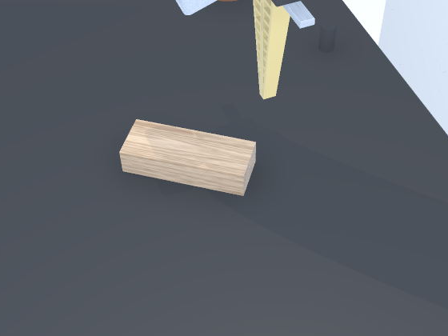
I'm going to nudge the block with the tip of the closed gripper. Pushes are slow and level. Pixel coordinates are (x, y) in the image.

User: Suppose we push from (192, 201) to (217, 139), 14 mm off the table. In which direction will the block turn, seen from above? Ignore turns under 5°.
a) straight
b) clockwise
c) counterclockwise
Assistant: c
